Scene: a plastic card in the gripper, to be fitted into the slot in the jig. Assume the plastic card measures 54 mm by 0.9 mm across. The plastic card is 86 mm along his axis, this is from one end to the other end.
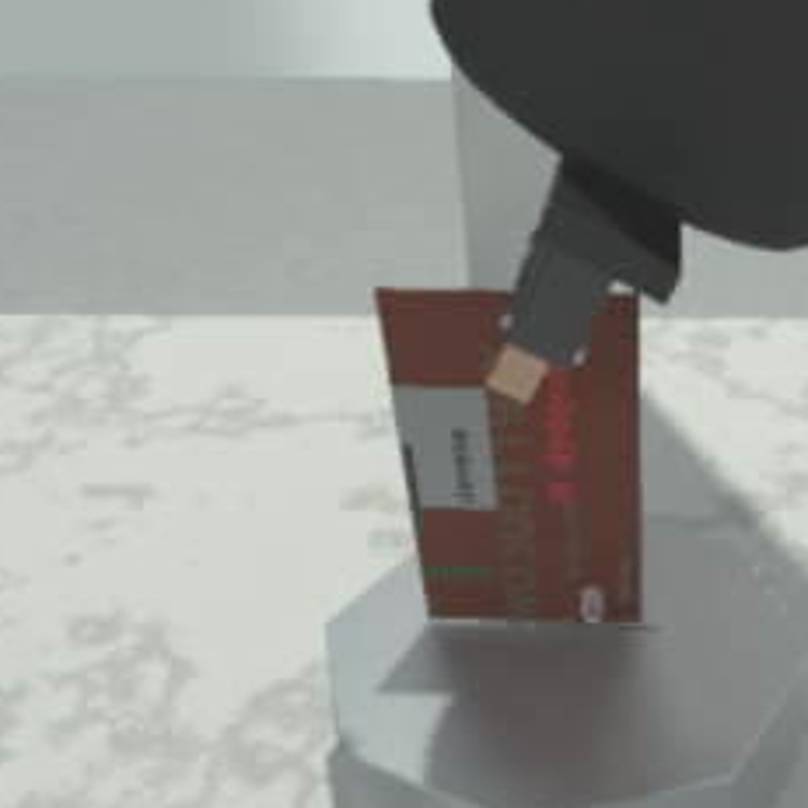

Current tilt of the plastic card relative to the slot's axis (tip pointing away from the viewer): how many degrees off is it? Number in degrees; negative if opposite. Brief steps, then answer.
Tip at (535, 620)
50 mm back along its center line: (520, 446)
If it were straight, that would be at (520, 446)
The difference has a component of 0.0 px toward the viewer
At about 2.23 px/mm, that's 0.0 / 2.23 = 0.0 mm
Its upper end leans asin(0.0 / 50) = 0° that way
=> 0
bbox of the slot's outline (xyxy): [450, 614, 656, 631]
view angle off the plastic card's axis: 51 degrees
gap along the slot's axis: 1.1 mm
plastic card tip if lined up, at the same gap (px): (552, 619)
